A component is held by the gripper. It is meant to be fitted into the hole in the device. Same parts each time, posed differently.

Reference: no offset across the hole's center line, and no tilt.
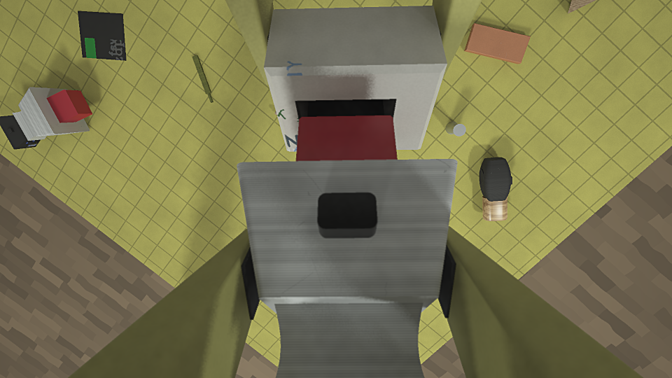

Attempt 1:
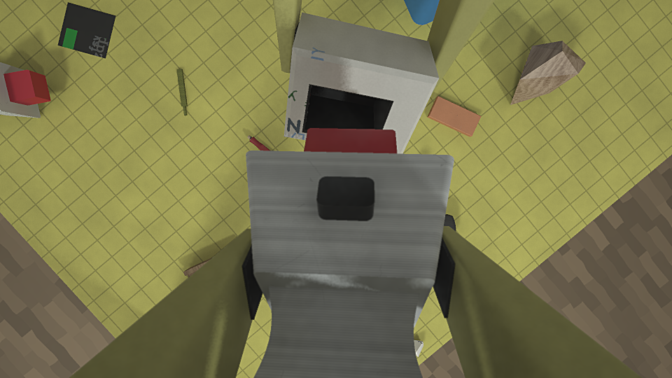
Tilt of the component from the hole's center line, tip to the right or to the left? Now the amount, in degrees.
Right, 1°
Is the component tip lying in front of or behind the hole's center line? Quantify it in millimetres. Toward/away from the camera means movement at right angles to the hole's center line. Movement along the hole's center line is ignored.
0 mm
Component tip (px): (351, 150)
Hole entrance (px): (345, 117)
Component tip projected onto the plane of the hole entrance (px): (352, 116)

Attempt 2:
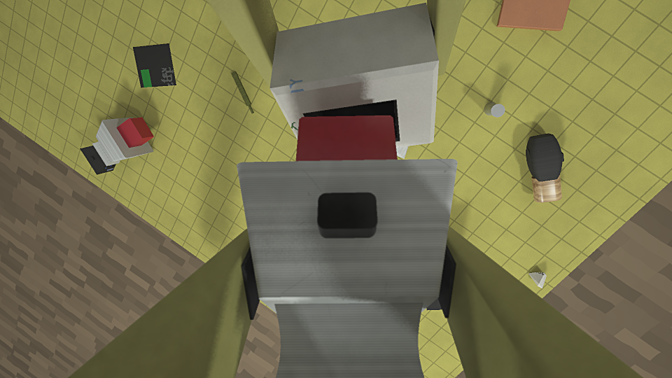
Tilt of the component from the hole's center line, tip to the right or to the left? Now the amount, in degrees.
0°
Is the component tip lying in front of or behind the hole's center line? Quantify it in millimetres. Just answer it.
In front, 7 mm
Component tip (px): (346, 135)
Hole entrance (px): (354, 128)
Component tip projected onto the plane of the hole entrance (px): (345, 116)

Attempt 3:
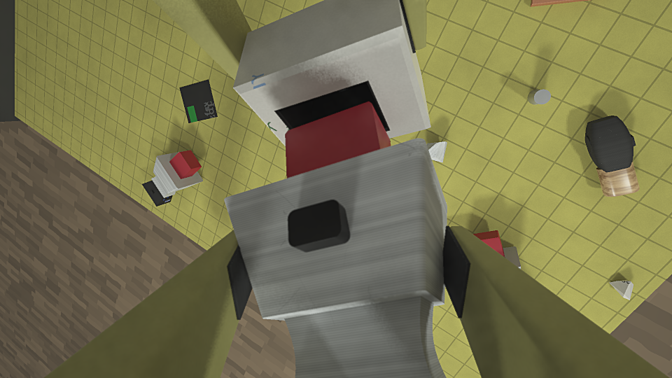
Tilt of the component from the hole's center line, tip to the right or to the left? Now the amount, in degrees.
Left, 7°
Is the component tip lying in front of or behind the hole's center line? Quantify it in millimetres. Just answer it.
Behind, 2 mm
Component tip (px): (338, 132)
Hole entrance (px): (334, 121)
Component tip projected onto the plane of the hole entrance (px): (338, 124)

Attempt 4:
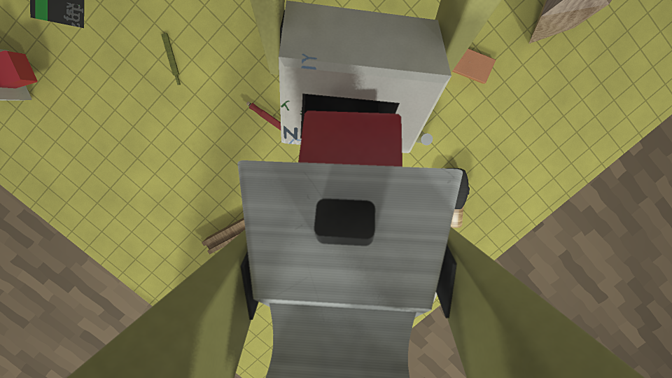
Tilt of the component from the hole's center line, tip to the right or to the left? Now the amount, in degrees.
Right, 4°
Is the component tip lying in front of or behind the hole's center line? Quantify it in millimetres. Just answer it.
In front, 5 mm
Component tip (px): (352, 130)
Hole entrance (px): (346, 121)
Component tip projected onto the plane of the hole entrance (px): (352, 112)

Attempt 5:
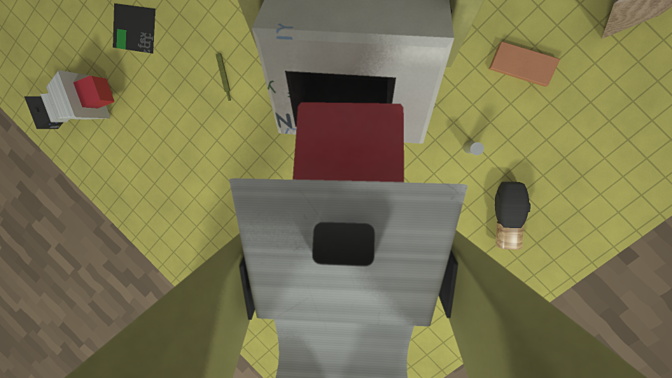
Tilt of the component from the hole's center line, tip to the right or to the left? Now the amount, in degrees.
Left, 5°
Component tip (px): (351, 118)
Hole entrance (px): (340, 104)
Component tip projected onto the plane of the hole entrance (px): (352, 105)

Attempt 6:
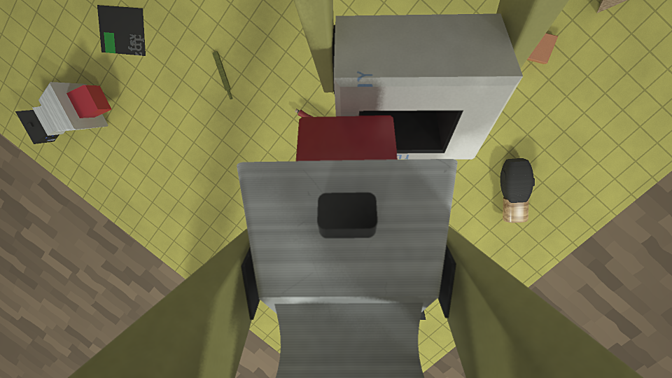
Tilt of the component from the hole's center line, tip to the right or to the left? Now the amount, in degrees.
Left, 1°
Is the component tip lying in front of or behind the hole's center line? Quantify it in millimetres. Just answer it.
In front, 3 mm
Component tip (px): (346, 135)
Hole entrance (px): (405, 133)
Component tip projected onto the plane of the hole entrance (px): (346, 133)

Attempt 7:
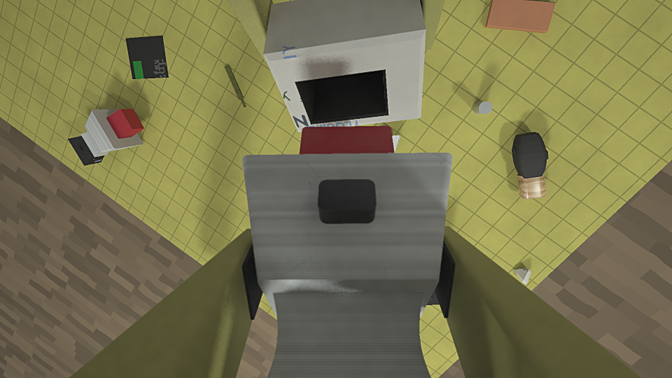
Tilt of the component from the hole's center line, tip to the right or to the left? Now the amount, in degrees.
0°
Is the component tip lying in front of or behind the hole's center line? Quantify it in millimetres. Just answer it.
Behind, 3 mm
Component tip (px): (346, 147)
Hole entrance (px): (344, 99)
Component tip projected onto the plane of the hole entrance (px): (346, 104)
